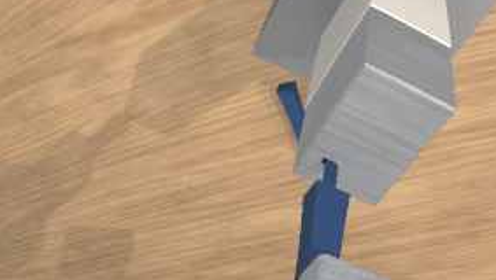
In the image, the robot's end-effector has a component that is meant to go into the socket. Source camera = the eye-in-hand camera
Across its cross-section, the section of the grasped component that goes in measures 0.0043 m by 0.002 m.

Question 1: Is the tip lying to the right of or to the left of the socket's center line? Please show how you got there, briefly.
Tip at (331, 162), socket at (328, 162)
Gap along the axis ≈ 0.2 mm
Pushed straight in, it lands at (331, 161)
Its miss has a component of 2.9 px to the right
Scale that way ≈ 3.19 px/mm
Offset = 2.9 / 3.19 = 0.9 mm
Answer: right

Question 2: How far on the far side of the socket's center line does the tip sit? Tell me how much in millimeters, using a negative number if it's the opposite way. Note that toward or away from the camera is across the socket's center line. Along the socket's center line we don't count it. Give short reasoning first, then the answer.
Tip at (331, 162), socket at (328, 162)
Gap along the axis ≈ 0.2 mm
Pushed straight in, it lands at (331, 161)
Its miss has a component of 1.5 px nearer to the camera
Scale that way ≈ 2.35 px/mm
Offset = 1.5 / 2.35 = 0.6 mm
Answer: -0.6

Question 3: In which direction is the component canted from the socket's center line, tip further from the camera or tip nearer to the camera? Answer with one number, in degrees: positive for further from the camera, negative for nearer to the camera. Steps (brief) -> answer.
If it were straight, the component would be seen about 42° from end-on
It's seen about 42° from end-on
Its rear end leans 42 - 42 = 0°
Answer: 0
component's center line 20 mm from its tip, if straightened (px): (324, 208)
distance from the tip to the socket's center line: 1.1 mm
